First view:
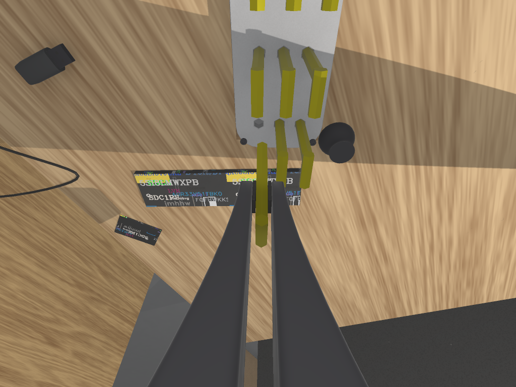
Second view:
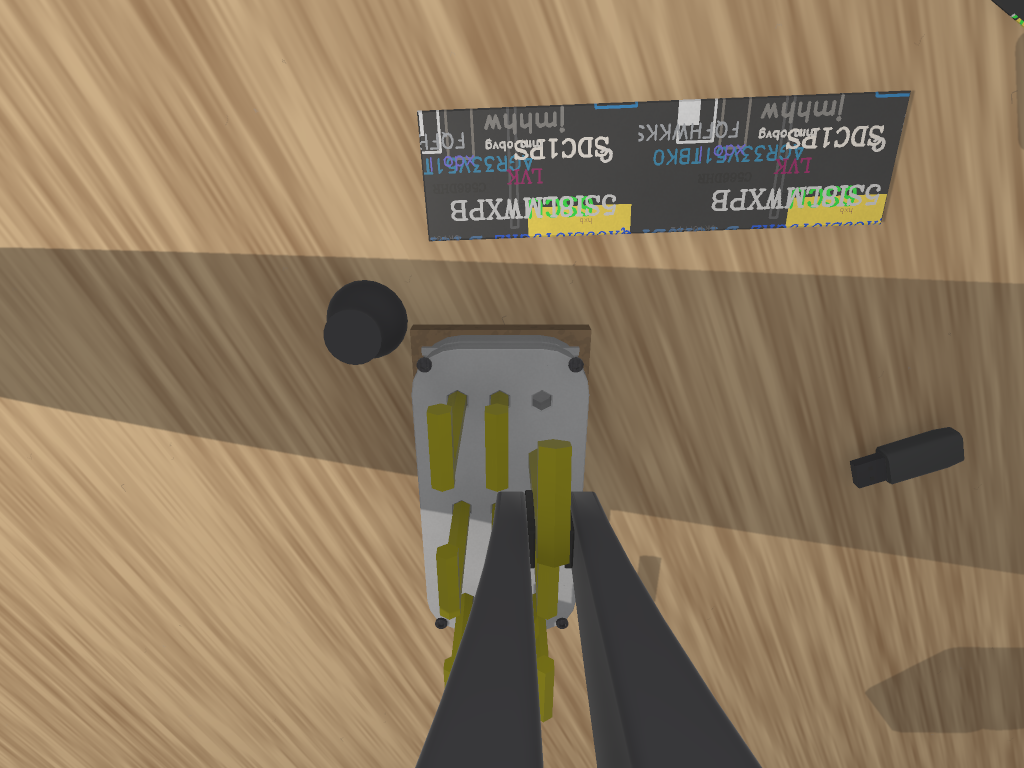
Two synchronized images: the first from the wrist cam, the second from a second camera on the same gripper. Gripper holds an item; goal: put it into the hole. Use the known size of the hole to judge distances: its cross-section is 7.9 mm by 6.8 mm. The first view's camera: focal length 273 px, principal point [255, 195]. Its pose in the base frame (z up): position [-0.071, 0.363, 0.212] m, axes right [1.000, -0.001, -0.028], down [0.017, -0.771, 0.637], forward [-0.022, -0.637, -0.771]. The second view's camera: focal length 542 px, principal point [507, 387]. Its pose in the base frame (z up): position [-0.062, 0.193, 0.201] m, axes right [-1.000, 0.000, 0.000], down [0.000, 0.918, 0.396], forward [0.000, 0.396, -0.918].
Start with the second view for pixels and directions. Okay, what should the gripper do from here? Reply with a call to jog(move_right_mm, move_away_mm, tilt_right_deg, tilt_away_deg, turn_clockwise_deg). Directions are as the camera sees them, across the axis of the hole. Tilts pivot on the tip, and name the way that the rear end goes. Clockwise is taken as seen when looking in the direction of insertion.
jog(3.2, -1.9, -1, 14, 0)
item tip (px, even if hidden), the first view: [262, 145]
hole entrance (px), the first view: [258, 123]
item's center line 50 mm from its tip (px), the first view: [261, 212]
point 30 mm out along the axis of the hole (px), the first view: [257, 143]
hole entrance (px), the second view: [541, 401]
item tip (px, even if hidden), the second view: [538, 458]
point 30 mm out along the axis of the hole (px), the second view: [547, 441]
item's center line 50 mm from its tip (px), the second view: [550, 527]
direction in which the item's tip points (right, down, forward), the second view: [0.01, -0.16, 0.99]
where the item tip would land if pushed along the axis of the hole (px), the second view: [533, 407]
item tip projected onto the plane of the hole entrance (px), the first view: [262, 120]
